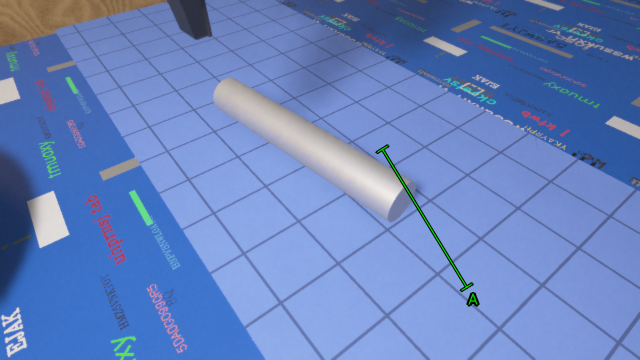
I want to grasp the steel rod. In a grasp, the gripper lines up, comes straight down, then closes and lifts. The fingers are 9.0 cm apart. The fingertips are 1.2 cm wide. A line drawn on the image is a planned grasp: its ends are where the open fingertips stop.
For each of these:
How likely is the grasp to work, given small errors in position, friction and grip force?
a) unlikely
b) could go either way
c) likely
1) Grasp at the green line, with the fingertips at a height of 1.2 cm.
a
